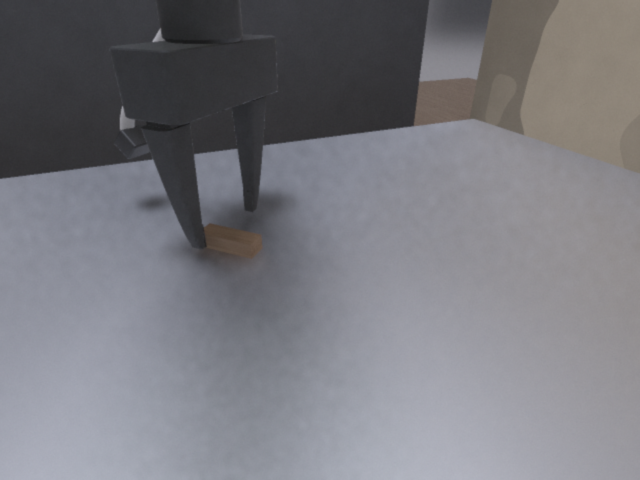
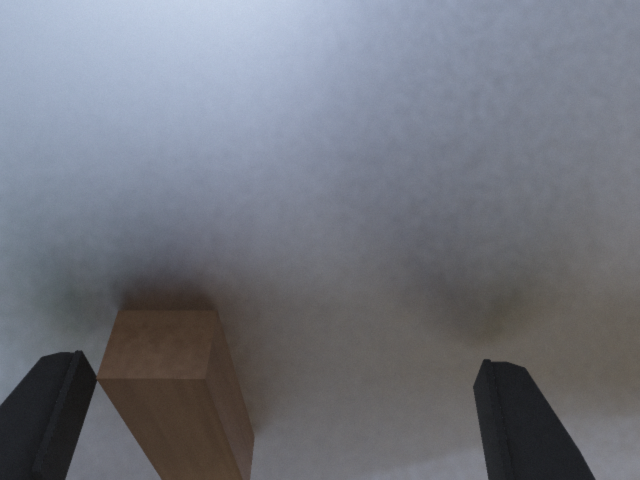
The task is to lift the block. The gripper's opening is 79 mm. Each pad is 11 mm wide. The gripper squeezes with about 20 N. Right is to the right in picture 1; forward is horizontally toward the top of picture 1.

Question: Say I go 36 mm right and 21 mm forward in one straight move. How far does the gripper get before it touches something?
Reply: About 9 mm
